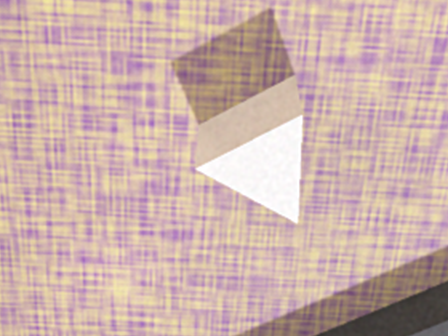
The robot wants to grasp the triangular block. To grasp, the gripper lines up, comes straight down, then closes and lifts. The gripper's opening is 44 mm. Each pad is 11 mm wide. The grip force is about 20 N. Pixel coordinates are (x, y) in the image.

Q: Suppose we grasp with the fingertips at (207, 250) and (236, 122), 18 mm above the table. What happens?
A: A finger hits the triangular block on the way in.
